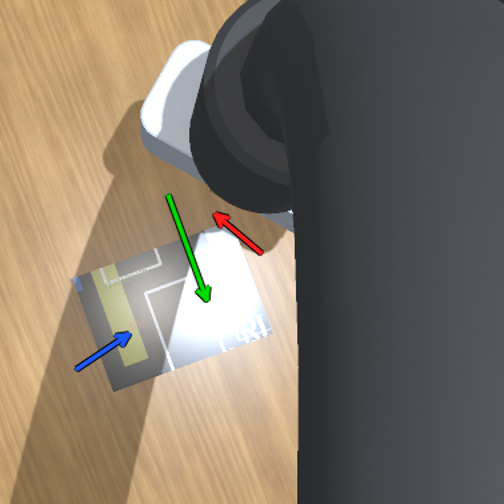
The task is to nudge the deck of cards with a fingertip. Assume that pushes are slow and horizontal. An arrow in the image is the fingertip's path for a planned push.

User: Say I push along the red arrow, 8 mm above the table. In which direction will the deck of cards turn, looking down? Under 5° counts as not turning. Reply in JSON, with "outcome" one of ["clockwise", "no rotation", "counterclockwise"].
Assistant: {"outcome": "counterclockwise"}
